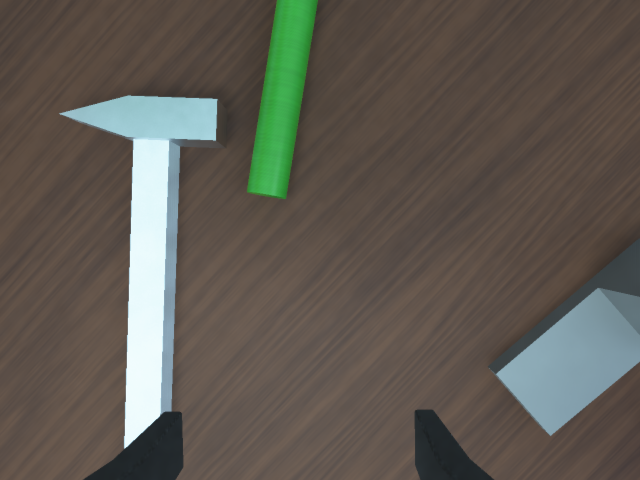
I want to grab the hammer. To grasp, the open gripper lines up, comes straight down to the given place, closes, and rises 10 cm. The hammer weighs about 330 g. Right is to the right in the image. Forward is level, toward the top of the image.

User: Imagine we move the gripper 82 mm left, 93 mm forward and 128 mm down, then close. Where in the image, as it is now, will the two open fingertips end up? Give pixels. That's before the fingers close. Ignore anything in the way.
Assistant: (123, 171) and (231, 169)

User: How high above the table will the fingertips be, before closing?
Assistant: 10 mm

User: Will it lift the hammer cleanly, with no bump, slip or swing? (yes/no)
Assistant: yes

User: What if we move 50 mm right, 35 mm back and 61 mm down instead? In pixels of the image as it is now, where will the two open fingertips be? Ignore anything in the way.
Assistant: (350, 448) and (502, 447)

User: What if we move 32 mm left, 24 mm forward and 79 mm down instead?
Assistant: (175, 302) and (311, 300)
